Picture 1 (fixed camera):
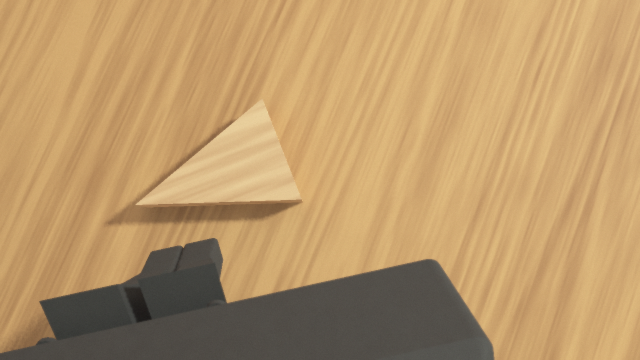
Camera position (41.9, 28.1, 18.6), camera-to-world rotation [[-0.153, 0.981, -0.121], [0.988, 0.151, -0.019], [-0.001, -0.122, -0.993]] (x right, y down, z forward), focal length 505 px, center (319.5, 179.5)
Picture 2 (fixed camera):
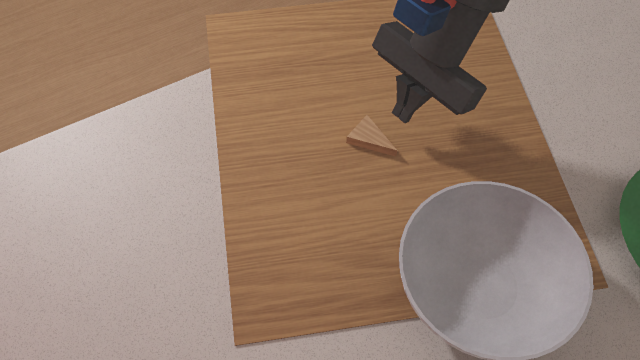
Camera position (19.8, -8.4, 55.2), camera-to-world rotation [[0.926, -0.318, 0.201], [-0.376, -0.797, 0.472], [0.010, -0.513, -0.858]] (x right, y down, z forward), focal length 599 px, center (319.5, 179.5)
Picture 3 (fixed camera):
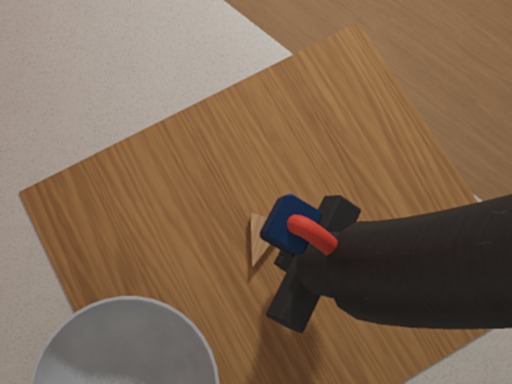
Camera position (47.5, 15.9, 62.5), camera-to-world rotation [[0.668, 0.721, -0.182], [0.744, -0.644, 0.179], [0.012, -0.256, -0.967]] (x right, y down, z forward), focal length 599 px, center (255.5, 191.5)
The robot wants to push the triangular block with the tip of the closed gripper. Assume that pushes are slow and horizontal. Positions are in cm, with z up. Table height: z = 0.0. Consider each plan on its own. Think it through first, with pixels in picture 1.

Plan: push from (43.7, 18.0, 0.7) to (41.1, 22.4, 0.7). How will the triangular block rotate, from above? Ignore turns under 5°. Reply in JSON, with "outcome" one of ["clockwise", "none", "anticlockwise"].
Center of mass: (236, 169)
Path: (27, 248) to (164, 196)
The line of the push goes through the center of mass.
That leaves almost no lever to turn it.
Answer: {"outcome": "none"}

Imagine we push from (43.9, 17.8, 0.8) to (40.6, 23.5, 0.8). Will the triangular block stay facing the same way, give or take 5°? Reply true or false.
Center of mass: (236, 169)
Path: (17, 254) to (197, 184)
The line of the push goes through the center of mass.
That leaves almost no lever to turn it.
Answer: true

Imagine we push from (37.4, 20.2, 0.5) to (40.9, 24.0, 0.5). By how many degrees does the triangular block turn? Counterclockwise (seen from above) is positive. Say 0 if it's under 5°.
Center of mass: (236, 169)
Path: (127, 88) to (211, 195)
Looking along the push, its line passes 1.3 cm right of the center of mass.
Pushing on the right turns it counterclockwise.
Answer: 50

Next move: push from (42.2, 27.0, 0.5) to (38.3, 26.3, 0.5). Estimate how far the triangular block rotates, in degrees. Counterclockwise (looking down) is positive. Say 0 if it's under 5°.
Center of mass: (236, 169)
Path: (288, 246) to (285, 135)
Looking along the push, its line passes 1.8 cm right of the center of mass.
Pushing on the right turns it counterclockwise.
Answer: 53

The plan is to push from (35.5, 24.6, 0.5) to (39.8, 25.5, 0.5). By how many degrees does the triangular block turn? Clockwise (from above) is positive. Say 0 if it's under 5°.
Center of mass: (236, 169)
Path: (253, 56) to (255, 172)
Looking along the push, its line passes 0.7 cm left of the center of mass.
Pushing on the left turns it clockwise.
Answer: 39

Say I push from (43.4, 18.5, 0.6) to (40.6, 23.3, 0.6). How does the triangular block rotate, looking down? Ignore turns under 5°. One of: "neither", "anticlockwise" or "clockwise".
Center of mass: (236, 169)
Path: (44, 242) to (193, 185)
The line of the push goes through the center of mass.
That leaves almost no lever to turn it.
Answer: neither

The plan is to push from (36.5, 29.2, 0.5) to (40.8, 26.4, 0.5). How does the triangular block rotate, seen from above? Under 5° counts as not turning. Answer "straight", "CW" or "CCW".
Center of mass: (236, 169)
Path: (370, 99) to (276, 203)
Looking along the push, its line passes 1.9 cm left of the center of mass.
Pushing on the left turns it clockwise.
Answer: CW

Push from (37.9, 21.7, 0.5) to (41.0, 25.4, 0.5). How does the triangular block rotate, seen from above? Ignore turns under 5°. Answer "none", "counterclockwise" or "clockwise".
Center of mass: (236, 169)
Path: (163, 106) to (248, 206)
Looking along the push, its line passes 0.5 cm right of the center of mass.
Pushing on the right turns it counterclockwise.
Answer: counterclockwise
